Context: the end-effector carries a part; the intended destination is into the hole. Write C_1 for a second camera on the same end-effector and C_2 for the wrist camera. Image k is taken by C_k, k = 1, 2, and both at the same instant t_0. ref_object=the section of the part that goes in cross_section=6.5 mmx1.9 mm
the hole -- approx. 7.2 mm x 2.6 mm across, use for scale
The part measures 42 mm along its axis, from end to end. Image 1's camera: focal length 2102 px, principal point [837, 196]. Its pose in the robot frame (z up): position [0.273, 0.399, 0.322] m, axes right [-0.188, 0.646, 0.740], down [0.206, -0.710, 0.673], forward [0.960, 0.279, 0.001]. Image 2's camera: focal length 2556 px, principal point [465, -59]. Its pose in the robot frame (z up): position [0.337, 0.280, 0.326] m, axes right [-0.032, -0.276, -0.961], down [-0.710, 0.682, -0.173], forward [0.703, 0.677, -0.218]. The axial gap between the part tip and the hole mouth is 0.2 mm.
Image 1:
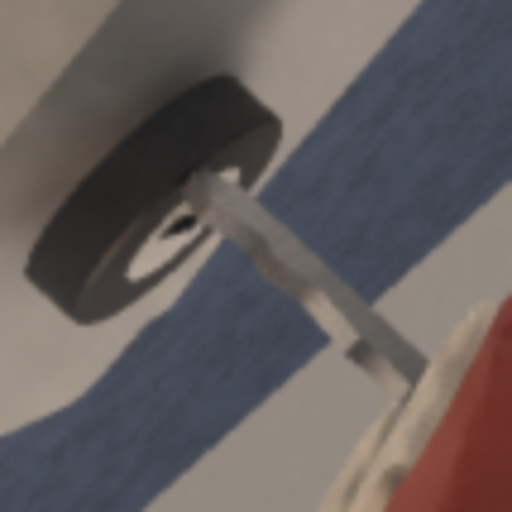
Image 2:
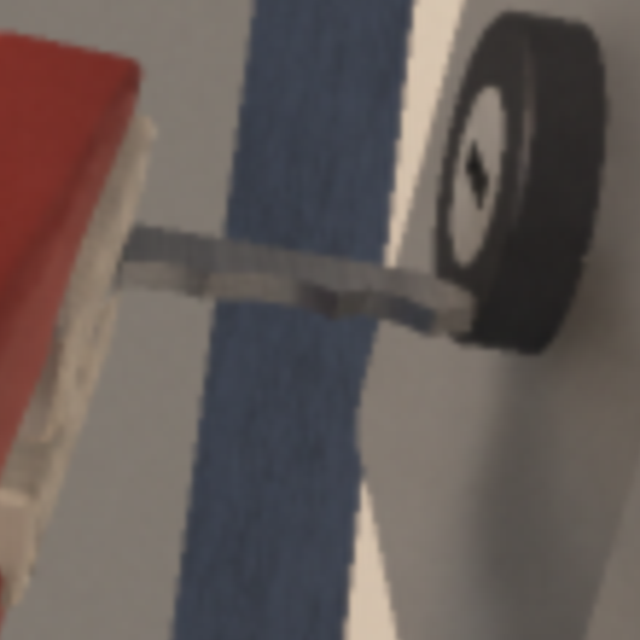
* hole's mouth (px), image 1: [183, 224]
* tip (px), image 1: [192, 179]
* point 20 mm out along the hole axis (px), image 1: [363, 387]
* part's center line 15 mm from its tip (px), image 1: [333, 310]
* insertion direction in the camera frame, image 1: [-0.74, -0.67, 0.00]
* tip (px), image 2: [470, 312]
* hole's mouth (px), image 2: [477, 174]
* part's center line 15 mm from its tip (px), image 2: [251, 276]
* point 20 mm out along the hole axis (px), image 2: [192, 129]
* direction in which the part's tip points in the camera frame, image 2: [0.96, 0.19, 0.21]
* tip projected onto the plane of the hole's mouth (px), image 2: [473, 313]
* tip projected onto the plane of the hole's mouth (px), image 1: [190, 178]
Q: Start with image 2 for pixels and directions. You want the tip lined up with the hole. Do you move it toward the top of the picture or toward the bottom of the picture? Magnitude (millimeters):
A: 9.3 mm up
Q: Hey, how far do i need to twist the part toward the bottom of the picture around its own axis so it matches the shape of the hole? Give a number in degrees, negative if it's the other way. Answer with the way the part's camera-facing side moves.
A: 3
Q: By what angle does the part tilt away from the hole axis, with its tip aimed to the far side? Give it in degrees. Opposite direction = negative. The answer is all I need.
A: 0
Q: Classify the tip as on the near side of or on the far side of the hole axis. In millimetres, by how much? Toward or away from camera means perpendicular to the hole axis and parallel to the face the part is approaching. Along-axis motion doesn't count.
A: 4.7 mm to the near side
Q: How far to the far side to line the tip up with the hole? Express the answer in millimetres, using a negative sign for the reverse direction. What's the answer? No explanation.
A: 4.7
